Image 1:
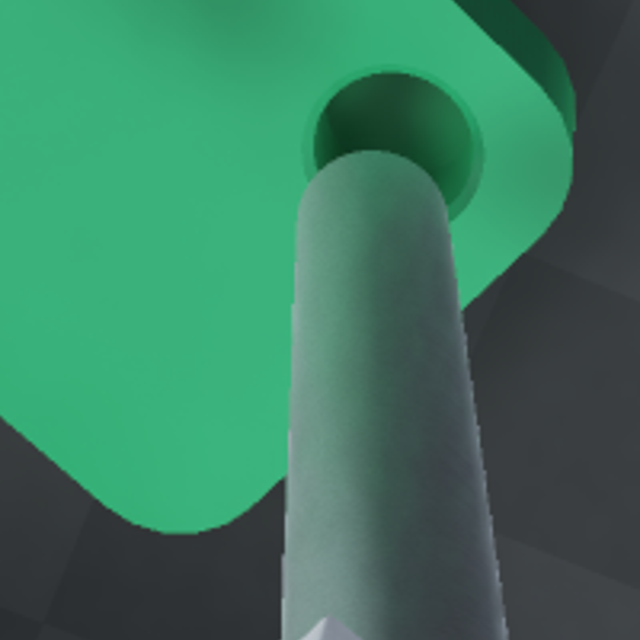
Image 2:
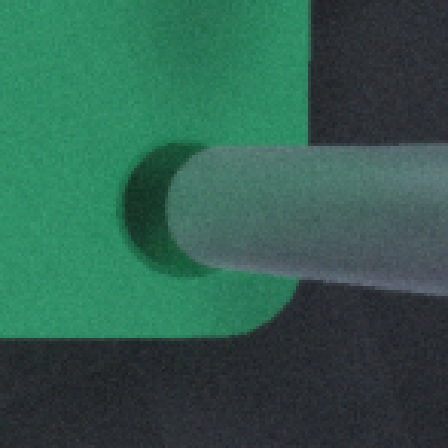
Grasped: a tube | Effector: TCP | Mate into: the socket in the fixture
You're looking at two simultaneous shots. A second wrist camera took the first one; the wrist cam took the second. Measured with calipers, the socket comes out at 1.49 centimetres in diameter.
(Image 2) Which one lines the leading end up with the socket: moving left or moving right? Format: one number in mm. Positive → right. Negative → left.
0.5
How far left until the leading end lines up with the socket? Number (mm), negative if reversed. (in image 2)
-0.5
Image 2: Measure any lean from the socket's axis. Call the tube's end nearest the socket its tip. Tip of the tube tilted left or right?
Left
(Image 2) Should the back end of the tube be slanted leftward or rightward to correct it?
It should be slanted leftward.
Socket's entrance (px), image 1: [392, 153]
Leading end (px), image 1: [372, 225]
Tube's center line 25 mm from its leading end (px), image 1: [376, 306]
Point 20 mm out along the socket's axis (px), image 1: [378, 229]
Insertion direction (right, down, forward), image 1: [0.00, -0.49, 0.87]
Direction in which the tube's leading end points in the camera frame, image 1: [-0.09, -0.41, 0.91]
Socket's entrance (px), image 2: [187, 205]
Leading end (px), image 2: [223, 207]
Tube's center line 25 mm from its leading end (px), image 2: [316, 212]
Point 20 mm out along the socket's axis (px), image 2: [230, 210]
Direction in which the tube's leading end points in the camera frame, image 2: [-0.40, 0.02, 0.92]
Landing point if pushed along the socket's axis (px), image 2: [183, 202]
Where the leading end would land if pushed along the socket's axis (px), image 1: [386, 154]
